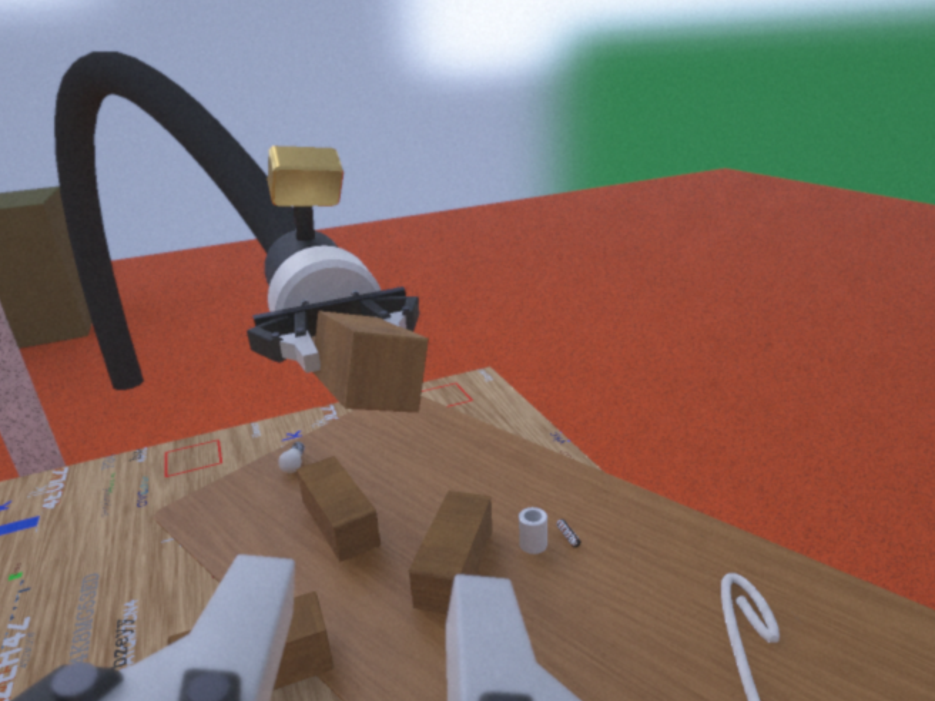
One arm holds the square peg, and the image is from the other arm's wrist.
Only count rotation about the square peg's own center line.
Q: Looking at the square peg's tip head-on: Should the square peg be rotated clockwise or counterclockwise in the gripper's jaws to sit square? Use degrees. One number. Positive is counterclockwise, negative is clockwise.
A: +17
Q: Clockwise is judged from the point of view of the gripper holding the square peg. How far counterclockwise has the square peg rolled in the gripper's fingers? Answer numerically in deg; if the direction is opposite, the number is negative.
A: +17
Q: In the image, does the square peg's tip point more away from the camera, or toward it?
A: Toward
